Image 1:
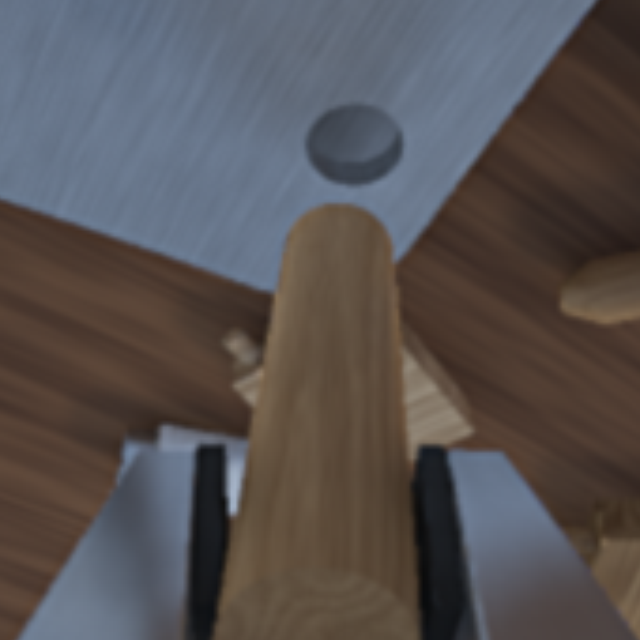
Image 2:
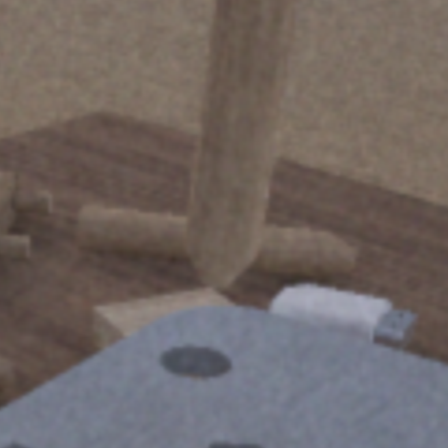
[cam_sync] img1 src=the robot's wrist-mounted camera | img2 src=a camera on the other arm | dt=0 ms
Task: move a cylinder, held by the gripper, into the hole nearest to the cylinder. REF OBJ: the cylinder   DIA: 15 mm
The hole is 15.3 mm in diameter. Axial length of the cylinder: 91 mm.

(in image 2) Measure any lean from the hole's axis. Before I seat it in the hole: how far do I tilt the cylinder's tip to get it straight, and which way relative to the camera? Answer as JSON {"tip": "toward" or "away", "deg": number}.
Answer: {"tip": "toward", "deg": 18}
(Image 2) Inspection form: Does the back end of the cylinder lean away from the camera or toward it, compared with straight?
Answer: The back end leans 18° toward the camera.
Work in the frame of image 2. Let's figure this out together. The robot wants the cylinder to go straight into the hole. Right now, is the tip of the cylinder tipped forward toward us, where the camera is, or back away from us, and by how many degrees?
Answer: Back away from us, 18 degrees.
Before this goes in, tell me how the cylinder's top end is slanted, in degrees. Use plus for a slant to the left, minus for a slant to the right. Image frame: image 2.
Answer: -3°
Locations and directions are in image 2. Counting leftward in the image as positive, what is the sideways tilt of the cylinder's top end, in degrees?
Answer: -3°
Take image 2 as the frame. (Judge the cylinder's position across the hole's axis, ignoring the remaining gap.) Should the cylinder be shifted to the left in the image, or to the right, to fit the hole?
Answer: It should be shifted to the left.
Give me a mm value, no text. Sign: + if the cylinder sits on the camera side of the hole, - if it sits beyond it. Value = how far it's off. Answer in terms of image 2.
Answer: -4.2
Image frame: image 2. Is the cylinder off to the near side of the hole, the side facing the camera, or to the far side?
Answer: far
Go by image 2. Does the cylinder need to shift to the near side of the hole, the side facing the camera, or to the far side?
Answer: near
